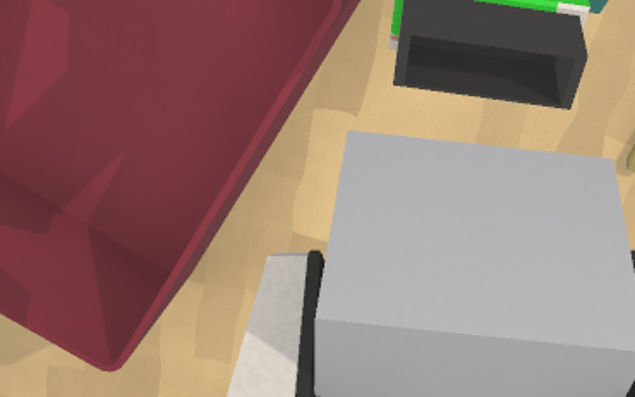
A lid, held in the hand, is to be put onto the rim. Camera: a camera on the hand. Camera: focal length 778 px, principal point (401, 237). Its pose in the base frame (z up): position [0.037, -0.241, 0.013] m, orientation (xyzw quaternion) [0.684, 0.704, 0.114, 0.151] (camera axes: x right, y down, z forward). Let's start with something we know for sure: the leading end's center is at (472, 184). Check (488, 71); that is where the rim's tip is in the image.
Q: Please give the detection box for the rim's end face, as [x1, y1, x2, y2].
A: [392, 30, 588, 110]
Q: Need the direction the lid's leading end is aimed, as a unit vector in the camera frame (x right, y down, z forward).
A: [0.06, -0.73, 0.68]
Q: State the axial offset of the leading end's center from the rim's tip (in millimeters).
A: 26.6
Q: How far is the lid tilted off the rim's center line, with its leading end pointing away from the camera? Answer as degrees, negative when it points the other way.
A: -2.5
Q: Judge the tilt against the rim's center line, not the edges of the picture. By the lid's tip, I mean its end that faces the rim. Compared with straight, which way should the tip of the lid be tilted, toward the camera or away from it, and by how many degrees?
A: Away from the camera, 2.5°
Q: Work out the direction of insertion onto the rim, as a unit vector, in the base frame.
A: [-0.38, 0.00, -0.92]
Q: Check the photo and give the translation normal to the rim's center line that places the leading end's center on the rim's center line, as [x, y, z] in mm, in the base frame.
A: [-0.4, 2.6, 0.2]
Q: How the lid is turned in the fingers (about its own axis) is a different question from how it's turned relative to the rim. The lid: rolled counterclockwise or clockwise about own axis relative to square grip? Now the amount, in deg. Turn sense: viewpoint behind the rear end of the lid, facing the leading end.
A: 8.6° clockwise
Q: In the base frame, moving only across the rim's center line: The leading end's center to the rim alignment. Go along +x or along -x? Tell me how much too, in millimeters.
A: 0.4 mm -x
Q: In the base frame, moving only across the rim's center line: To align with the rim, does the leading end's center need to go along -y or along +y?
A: +y
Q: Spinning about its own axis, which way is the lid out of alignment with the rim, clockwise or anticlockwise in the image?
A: It's out anticlockwise.
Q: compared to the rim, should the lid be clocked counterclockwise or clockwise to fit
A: clockwise
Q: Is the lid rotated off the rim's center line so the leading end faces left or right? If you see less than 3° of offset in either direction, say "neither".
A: neither
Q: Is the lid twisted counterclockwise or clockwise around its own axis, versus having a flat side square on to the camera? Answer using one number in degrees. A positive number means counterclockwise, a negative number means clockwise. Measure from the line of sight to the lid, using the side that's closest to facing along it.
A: -8.8
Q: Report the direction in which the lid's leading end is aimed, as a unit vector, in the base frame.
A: [-0.42, 0.00, -0.91]
